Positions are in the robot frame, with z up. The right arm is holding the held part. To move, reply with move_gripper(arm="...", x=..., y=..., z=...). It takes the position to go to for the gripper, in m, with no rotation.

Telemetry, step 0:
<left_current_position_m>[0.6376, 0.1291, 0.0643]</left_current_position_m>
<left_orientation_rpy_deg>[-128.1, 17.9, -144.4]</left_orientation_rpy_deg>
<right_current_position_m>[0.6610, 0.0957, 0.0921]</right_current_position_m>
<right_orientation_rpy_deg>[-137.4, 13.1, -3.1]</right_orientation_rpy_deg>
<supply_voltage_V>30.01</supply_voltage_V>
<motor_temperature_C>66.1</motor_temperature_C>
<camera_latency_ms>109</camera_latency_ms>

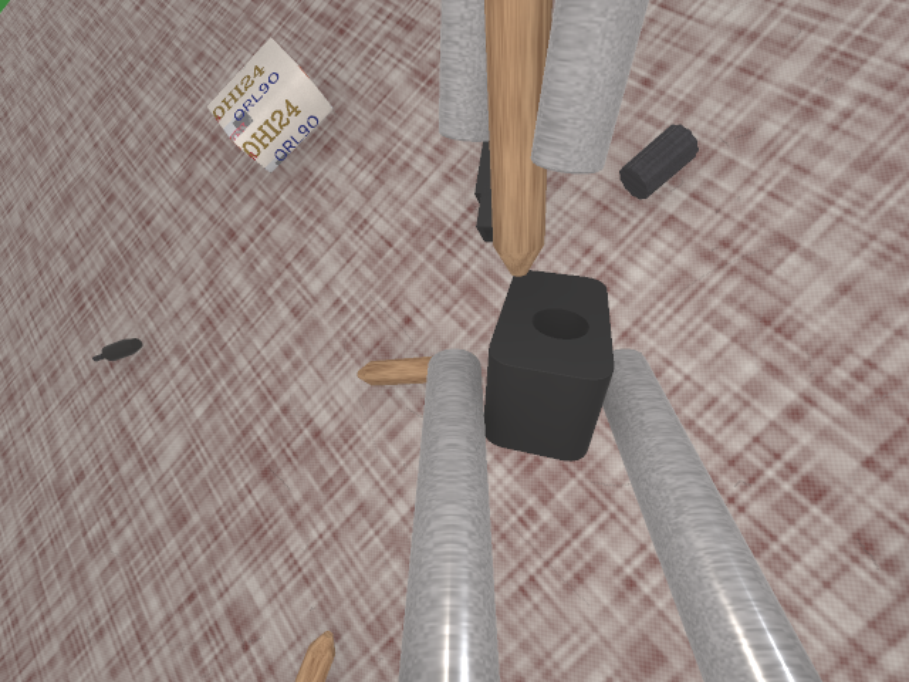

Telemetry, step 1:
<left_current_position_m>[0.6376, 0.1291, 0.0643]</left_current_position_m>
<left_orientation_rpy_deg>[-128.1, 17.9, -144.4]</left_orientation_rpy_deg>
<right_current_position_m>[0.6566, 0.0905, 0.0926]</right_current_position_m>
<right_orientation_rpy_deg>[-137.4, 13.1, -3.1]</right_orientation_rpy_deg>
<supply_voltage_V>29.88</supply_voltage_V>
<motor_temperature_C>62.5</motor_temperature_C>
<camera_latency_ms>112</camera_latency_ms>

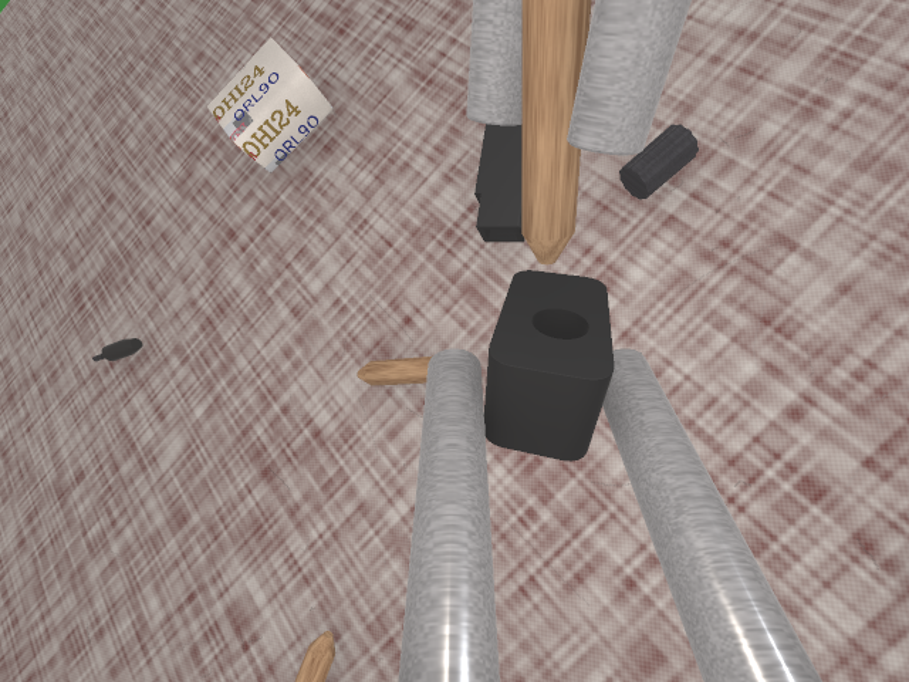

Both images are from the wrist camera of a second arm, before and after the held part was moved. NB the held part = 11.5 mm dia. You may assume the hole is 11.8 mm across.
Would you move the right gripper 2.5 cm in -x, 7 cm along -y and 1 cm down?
move_gripper(arm="right", x=0.6316, y=0.0205, z=0.0826)
